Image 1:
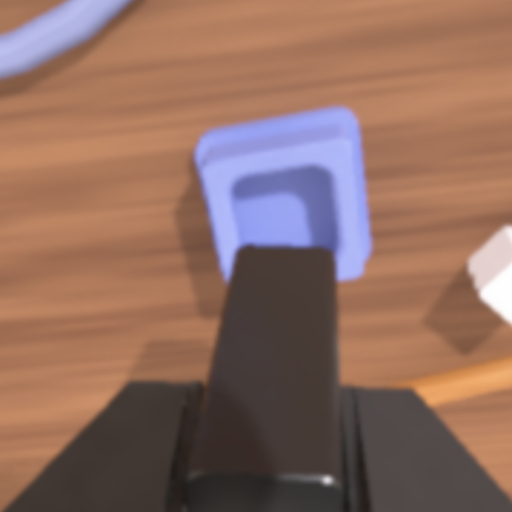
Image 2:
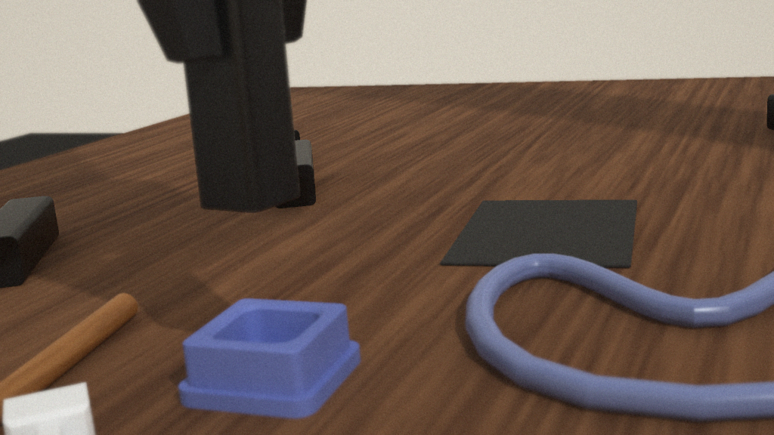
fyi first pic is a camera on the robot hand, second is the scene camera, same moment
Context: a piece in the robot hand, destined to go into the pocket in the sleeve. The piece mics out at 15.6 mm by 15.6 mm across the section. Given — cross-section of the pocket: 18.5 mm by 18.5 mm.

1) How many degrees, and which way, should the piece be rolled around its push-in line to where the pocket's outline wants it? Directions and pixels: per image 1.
11° counterclockwise.
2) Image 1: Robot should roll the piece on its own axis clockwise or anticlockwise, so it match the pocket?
anticlockwise
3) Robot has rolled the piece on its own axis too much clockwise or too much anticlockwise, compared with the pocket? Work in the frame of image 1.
clockwise
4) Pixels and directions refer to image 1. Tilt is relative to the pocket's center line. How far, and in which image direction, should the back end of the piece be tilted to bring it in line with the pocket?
2° to the right
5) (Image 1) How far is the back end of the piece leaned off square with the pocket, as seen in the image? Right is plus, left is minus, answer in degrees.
-2°
